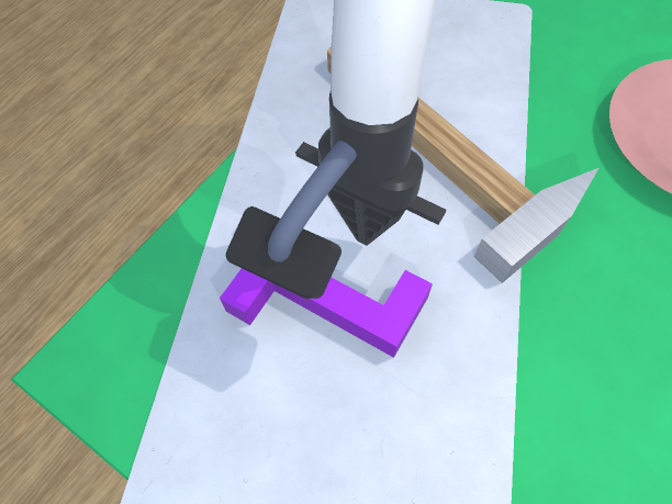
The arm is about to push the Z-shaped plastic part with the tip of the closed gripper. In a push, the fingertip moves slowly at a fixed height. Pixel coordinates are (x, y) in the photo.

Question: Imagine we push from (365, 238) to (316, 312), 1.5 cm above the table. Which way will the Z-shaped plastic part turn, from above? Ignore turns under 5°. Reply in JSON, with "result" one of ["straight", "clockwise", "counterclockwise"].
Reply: {"result": "straight"}
